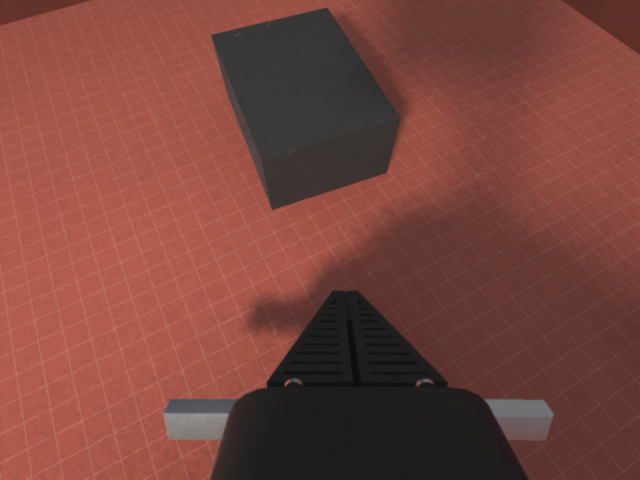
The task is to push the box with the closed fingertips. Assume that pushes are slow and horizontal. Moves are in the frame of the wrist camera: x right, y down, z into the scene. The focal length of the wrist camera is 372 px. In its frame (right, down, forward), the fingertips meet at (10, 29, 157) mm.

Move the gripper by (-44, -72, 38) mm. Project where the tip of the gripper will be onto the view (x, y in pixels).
(256, 158)

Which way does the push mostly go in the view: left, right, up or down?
up

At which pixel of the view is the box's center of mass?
(300, 105)

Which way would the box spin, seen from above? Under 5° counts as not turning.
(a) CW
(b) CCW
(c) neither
a

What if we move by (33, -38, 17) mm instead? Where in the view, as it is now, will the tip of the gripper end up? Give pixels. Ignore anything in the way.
(412, 220)

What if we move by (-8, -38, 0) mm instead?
(326, 218)

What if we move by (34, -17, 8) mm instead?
(420, 266)

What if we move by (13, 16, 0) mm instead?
(374, 347)
